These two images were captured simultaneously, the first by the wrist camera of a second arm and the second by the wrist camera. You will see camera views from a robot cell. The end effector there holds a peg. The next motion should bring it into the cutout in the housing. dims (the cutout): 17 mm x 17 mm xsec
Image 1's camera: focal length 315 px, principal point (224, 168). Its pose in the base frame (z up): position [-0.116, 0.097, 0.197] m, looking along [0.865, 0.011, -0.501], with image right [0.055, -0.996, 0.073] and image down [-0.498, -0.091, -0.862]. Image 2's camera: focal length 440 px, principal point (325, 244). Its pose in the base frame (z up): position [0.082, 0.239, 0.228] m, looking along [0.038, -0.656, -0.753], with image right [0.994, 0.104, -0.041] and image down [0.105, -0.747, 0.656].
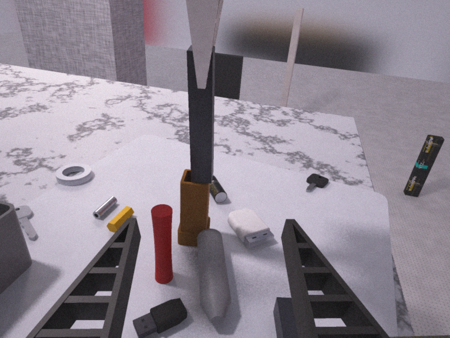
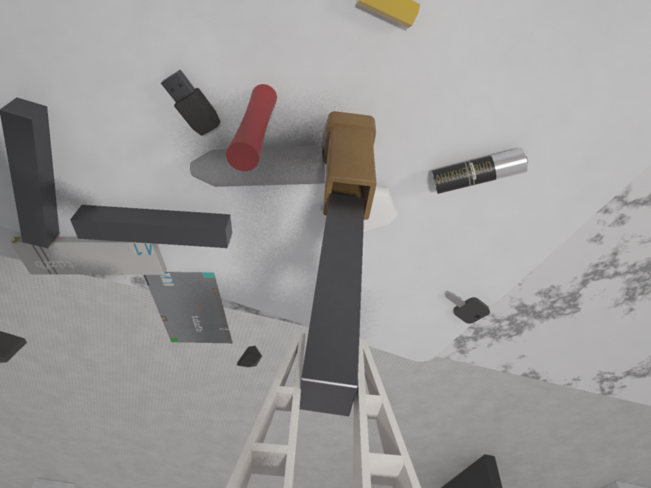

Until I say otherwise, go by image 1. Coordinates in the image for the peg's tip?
(202, 177)
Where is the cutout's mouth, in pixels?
(196, 176)
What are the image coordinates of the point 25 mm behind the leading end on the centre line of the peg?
(202, 149)
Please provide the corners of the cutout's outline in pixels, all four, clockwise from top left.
(187, 170), (207, 172), (205, 183), (183, 181)
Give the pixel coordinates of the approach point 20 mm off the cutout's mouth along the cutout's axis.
(196, 154)
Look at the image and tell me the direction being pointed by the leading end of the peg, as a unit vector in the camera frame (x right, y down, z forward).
[-0.03, 0.84, 0.55]
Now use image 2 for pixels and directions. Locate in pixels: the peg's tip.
(344, 209)
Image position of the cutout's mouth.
(349, 199)
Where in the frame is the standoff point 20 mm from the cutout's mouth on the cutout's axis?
(349, 226)
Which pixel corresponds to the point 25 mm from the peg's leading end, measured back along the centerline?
(341, 242)
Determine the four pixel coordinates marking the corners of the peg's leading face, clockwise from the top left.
(329, 192), (364, 197), (359, 225), (326, 221)
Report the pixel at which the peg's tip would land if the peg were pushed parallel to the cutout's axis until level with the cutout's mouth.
(344, 208)
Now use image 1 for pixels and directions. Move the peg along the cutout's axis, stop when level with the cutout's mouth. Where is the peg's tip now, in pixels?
(202, 178)
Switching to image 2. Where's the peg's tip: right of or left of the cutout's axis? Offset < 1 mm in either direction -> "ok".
left
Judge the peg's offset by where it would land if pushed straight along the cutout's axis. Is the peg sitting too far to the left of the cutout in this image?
Yes
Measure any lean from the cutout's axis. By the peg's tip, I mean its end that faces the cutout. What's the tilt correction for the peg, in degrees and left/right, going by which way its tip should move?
3° left
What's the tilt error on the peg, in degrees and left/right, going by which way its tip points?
3° right
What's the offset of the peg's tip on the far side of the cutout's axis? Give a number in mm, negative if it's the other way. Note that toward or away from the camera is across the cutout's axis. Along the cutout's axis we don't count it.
5.2
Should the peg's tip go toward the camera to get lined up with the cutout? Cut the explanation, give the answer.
yes
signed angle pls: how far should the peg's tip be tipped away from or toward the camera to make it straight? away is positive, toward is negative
-3°
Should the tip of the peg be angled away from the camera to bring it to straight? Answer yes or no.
no
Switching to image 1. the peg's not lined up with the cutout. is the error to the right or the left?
to the right
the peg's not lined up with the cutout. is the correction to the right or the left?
to the left
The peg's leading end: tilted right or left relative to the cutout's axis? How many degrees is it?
right, 3 deg
